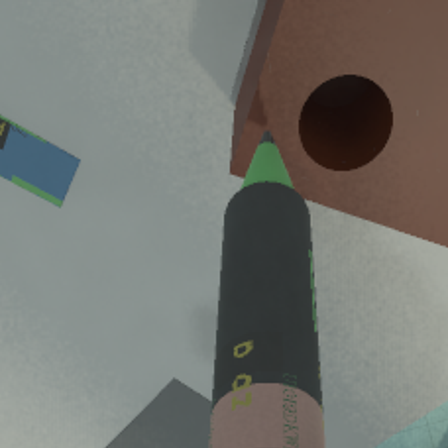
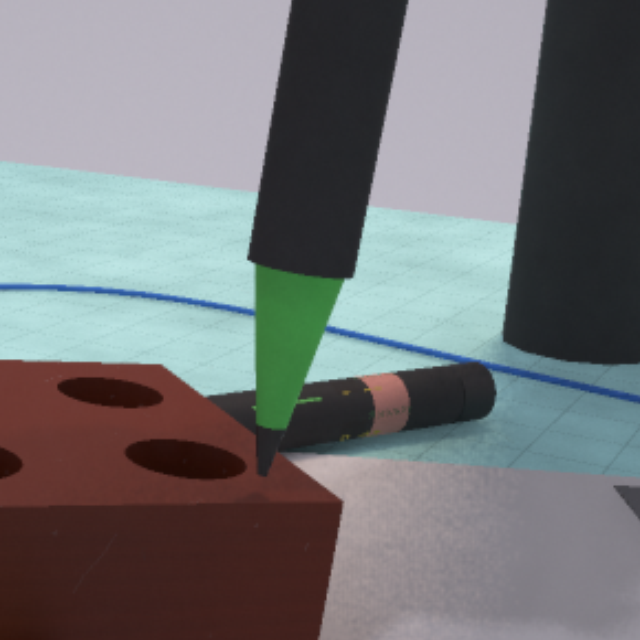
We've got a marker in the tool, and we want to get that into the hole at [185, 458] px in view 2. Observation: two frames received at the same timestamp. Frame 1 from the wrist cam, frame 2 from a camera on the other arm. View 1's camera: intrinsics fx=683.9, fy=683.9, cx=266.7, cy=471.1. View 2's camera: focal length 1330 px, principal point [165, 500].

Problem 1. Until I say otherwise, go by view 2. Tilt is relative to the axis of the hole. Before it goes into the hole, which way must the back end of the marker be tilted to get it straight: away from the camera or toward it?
The back end must be tilted 2° toward the camera.
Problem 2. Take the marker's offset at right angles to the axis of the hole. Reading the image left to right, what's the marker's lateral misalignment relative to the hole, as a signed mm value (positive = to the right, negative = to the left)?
+14.0 mm
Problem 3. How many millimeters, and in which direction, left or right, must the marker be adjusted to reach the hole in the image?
14.0 mm, left
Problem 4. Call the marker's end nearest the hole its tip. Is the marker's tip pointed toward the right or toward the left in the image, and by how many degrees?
Toward the left, 2°
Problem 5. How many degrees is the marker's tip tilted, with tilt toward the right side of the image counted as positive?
-2°
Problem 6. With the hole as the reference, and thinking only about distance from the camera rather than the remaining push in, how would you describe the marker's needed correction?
Further from the camera
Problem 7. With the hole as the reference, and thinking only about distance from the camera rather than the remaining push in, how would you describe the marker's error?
Closer to the camera than the target
